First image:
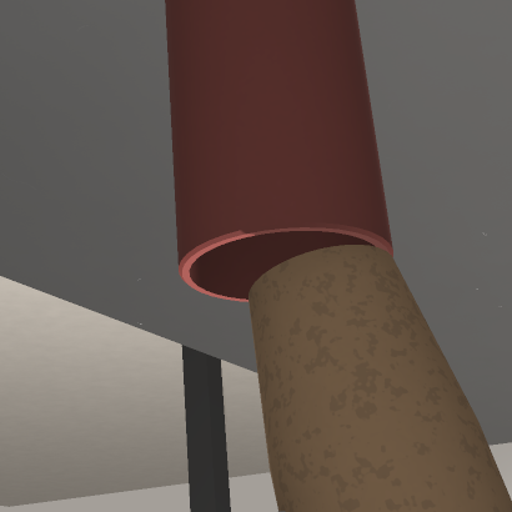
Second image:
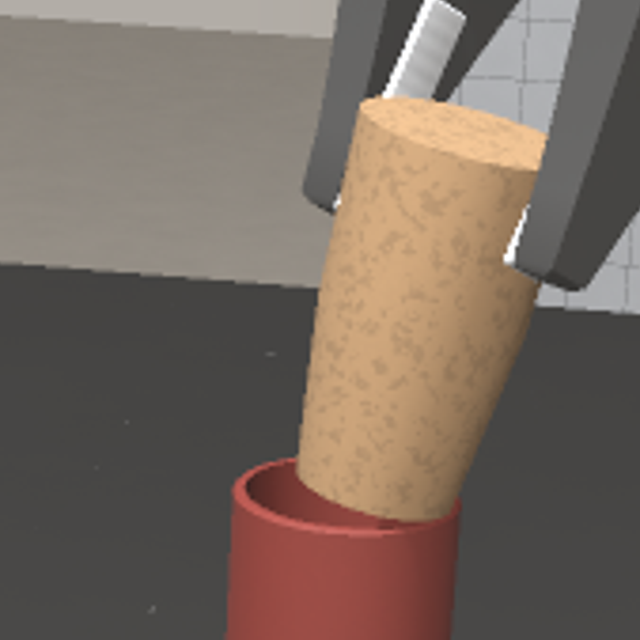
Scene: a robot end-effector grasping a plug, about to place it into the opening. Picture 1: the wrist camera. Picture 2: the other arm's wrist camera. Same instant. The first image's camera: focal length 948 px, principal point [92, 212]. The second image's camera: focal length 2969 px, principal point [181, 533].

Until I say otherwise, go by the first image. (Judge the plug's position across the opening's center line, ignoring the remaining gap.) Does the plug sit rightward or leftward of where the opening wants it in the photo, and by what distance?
Rightward, 4.0 mm

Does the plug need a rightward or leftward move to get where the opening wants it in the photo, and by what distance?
Leftward, 4.0 mm

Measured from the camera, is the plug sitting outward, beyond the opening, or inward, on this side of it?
Outward

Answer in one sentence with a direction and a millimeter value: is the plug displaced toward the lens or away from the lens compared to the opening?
It is displaced 1.1 mm away from the lens.

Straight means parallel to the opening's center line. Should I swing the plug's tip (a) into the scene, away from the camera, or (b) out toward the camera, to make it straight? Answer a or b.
b
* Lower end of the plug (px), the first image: [320, 282]
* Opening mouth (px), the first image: [284, 268]
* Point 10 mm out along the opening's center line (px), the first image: [292, 351]
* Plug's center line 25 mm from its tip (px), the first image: [387, 495]
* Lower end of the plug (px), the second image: [374, 487]
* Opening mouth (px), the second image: [347, 492]
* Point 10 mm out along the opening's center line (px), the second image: [352, 404]
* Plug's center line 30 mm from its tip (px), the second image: [445, 223]
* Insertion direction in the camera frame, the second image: [-0.04, 0.94, 0.35]
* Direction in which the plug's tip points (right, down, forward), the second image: [-0.22, 0.91, 0.36]
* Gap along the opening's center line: 1.8 mm
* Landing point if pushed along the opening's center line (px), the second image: [373, 502]
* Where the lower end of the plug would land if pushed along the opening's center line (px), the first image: [319, 268]
